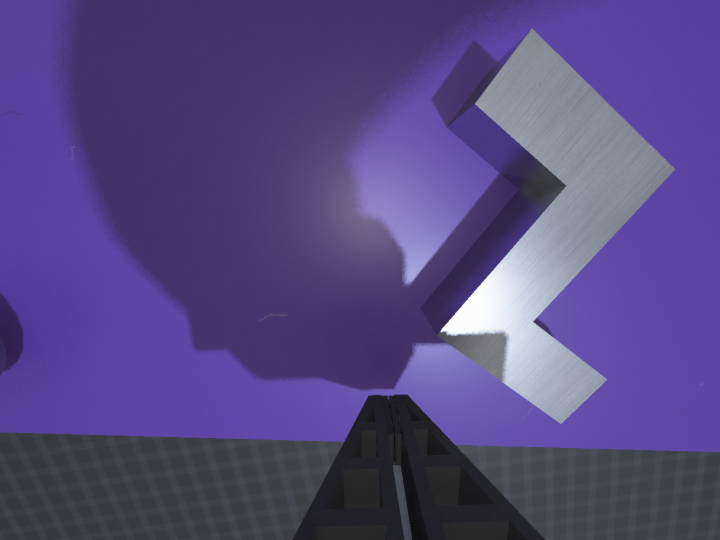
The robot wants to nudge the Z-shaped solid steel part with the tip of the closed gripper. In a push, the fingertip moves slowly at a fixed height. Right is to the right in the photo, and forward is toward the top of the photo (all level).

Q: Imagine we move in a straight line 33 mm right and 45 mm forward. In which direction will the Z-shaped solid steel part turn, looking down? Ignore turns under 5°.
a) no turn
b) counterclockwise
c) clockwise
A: a

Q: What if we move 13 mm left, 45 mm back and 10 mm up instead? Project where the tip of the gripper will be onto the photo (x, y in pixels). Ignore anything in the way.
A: (353, 532)
